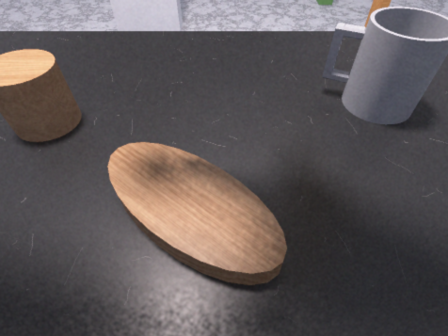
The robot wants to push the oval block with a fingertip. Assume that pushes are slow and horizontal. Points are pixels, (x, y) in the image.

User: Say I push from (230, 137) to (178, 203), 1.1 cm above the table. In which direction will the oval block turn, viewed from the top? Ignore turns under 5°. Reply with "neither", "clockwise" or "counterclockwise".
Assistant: counterclockwise
